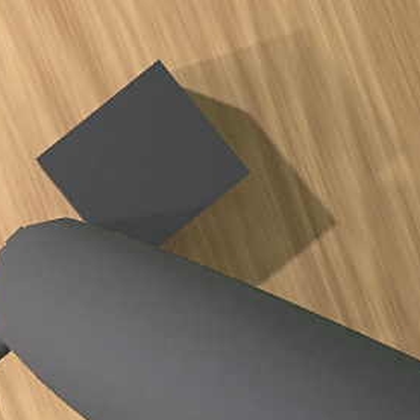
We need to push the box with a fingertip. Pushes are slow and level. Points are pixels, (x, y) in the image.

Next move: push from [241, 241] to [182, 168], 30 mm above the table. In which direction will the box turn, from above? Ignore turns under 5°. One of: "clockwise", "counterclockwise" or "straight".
counterclockwise
